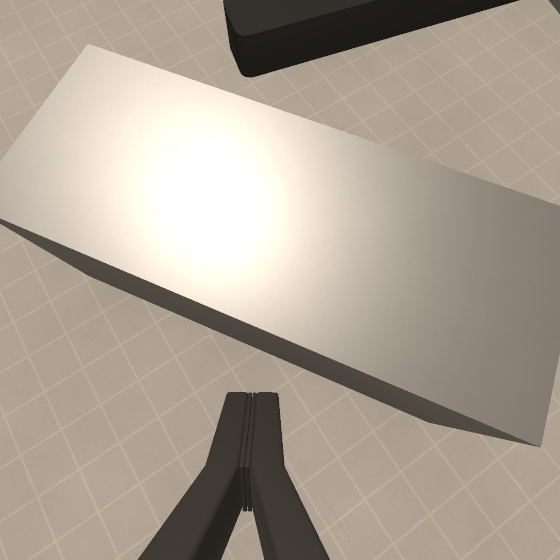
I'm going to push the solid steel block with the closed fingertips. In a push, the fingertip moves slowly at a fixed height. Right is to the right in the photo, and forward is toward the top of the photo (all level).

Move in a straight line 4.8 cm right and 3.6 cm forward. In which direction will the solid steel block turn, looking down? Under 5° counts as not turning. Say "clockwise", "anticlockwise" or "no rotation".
anticlockwise

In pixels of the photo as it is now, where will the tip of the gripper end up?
(383, 309)

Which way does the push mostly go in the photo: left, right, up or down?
right

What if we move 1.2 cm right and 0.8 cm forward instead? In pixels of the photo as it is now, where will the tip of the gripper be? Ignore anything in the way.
(288, 390)

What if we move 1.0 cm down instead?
(255, 411)
